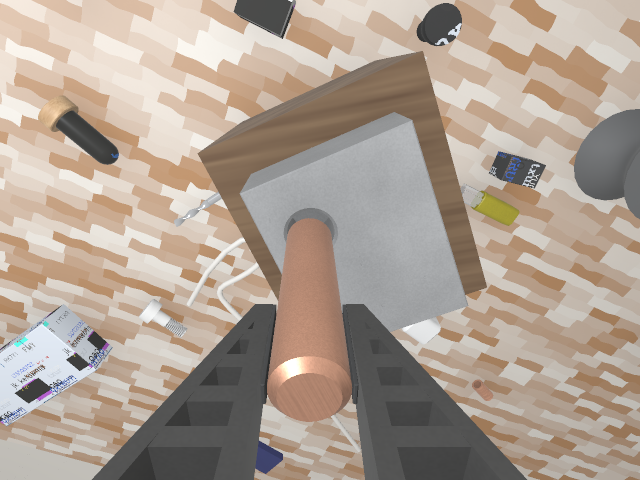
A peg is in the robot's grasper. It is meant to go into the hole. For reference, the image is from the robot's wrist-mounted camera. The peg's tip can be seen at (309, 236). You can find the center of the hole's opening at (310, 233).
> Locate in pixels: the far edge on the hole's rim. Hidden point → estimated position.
(310, 255)
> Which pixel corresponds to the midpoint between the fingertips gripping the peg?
(309, 312)
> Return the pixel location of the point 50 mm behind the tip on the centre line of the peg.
(309, 319)
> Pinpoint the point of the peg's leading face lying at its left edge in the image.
(292, 236)
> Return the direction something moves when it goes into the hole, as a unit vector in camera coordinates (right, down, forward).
[0.00, -0.41, 0.91]
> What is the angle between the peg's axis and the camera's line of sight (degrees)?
24°
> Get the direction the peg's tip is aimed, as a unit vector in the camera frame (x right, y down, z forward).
[0.00, -0.41, 0.91]
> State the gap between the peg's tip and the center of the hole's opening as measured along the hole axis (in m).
0.0027 m
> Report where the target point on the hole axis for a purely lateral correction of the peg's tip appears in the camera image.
(310, 236)
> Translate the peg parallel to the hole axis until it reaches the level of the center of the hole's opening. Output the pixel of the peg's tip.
(309, 234)
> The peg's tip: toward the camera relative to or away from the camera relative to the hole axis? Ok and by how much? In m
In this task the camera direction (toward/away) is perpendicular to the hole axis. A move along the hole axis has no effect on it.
Away, 0.0002 m
